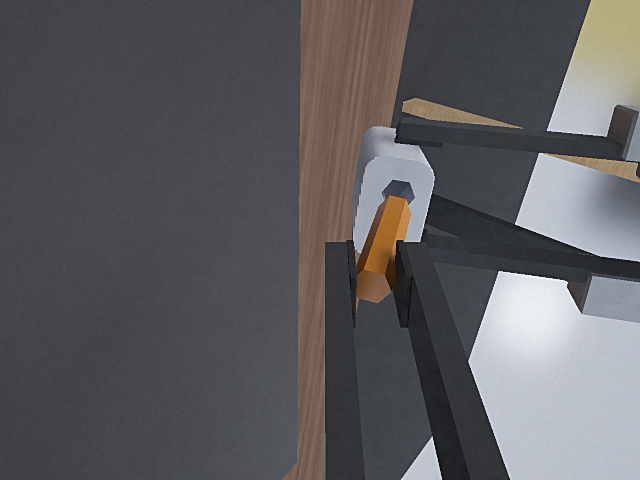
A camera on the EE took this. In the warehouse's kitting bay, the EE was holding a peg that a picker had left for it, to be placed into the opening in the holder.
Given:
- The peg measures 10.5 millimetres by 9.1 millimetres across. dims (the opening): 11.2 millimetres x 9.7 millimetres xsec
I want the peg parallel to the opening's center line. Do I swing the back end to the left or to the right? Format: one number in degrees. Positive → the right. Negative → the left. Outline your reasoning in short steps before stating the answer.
Tip at (394, 210)
30 mm back along its center line: (378, 261)
If it were straight, that would be at (403, 246)
The difference has a component of 27.7 px to the left
At about 3.83 px/mm, that's 27.7 / 3.83 = 7.2 mm
Its back end leans asin(7.2 / 30) = 14° that way, so its tip points to the right
Final answer: 14
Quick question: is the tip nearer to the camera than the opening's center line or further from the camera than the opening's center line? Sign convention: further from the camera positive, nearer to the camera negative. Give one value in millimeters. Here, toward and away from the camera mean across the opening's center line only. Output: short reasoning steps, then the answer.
Tip at (394, 210), opening at (398, 195)
Gap along the axis ≈ 8.3 mm
Pushed straight in, it lands at (393, 202)
Its miss has a component of 5.4 px further from the camera
Scale that way ≈ 2.91 px/mm
Offset = 5.4 / 2.91 = 1.9 mm
Final answer: 1.9
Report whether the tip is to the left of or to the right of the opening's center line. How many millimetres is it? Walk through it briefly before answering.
Tip at (394, 210), opening at (398, 195)
Gap along the axis ≈ 8.3 mm
Pushed straight in, it lands at (393, 202)
Its miss has a component of 6.6 px to the left
Scale that way ≈ 3.09 px/mm
Offset = 6.6 / 3.09 = 2.1 mm
Final answer: left, 2.1 mm
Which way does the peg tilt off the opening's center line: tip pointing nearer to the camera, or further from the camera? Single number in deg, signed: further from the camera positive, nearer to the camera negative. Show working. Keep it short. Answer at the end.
Tip at (394, 210)
30 mm back along its center line: (378, 261)
If it were straight, that would be at (403, 246)
The difference has a component of 10.6 px further from the camera
At about 3.49 px/mm, that's 10.6 / 3.49 = 3.0 mm
Its back end leans asin(3.0 / 30) = 6° that way, so its tip points nearer to the camera
Final answer: -6
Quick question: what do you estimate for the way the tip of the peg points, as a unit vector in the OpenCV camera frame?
[0.26, -0.51, 0.82]
